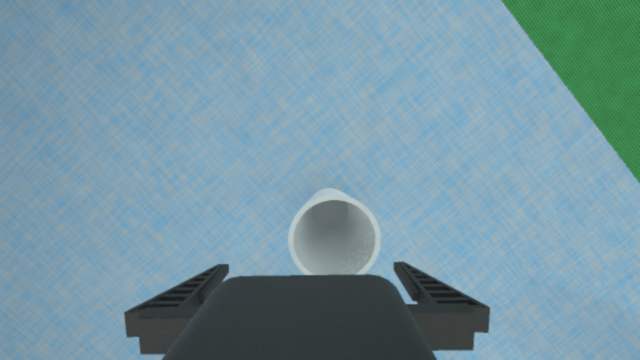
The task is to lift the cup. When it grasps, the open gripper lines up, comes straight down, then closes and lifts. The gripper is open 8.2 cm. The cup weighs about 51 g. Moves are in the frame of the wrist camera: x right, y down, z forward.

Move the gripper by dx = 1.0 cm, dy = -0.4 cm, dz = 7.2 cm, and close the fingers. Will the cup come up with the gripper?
Yes

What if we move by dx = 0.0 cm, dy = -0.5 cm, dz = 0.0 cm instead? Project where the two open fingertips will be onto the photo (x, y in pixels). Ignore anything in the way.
(229, 257) and (393, 255)

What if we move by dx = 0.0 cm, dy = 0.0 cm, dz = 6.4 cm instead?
(258, 239) and (369, 237)

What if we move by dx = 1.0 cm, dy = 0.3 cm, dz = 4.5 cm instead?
(266, 250) and (389, 248)
